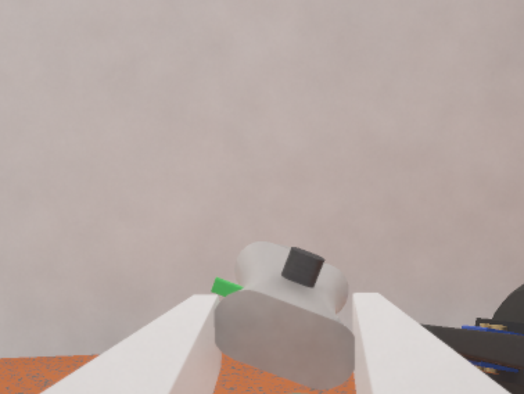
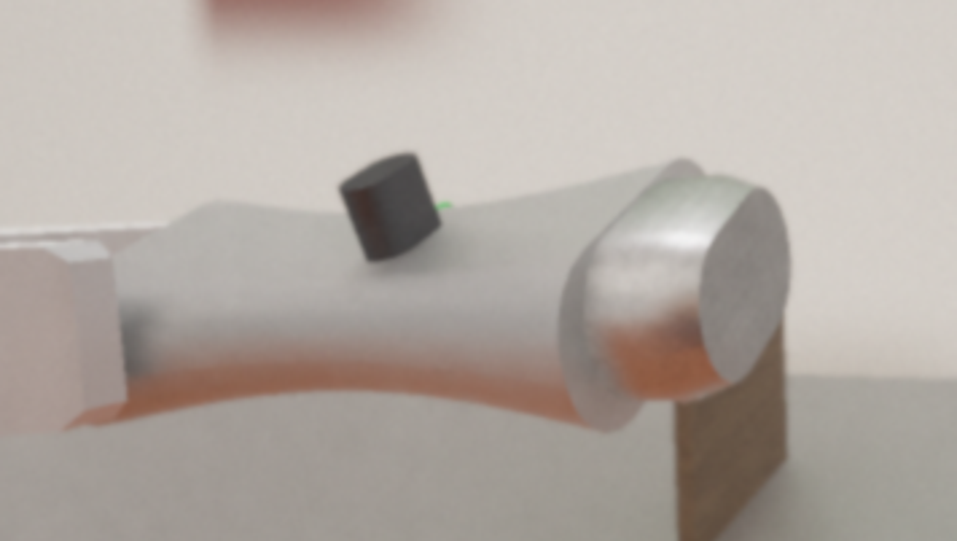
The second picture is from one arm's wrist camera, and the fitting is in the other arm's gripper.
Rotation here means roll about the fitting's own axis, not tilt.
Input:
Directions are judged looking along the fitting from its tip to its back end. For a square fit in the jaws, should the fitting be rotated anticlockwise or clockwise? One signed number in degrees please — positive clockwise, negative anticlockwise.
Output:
21.8
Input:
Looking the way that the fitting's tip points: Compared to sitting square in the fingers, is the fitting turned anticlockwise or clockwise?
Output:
Clockwise
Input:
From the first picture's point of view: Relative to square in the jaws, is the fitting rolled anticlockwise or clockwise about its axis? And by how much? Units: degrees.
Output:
Clockwise, 21.8 deg
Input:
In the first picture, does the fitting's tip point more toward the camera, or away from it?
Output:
Away
